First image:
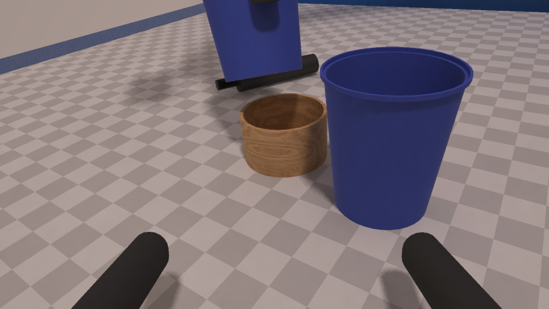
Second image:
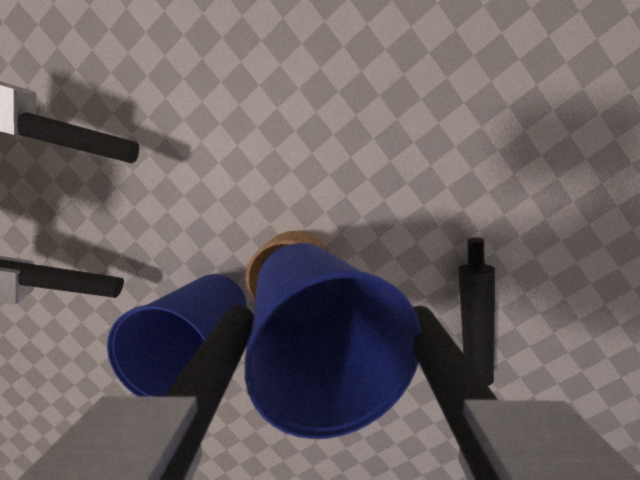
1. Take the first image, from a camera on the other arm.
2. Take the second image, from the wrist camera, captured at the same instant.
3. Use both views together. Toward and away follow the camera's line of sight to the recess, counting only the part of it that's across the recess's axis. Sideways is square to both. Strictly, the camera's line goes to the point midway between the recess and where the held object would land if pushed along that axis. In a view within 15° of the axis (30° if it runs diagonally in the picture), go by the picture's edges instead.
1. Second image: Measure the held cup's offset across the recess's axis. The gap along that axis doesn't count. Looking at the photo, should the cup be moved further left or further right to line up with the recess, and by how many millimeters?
Further left, 7.3 mm

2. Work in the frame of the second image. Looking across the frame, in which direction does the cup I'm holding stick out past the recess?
To the right.

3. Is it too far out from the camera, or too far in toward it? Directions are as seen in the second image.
Too far in toward the camera, 11.7 mm.

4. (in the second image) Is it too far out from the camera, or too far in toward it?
Too far in toward the camera, 11.7 mm.

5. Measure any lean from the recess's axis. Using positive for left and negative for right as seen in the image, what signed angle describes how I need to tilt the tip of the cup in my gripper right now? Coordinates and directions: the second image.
-18°

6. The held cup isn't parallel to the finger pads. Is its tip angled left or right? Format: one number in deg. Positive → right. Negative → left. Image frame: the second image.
-16
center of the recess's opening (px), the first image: [283, 110]
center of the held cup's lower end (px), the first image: [264, 75]
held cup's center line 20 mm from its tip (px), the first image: [258, 40]
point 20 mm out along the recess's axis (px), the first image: [280, 78]
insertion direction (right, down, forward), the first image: [0.08, 0.84, 0.53]
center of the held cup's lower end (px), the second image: [300, 283]
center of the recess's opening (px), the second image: [286, 281]
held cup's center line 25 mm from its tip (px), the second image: [309, 302]
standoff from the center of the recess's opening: 19.5 mm
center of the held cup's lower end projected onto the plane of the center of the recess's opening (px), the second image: [305, 272]
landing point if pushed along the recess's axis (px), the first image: [266, 105]
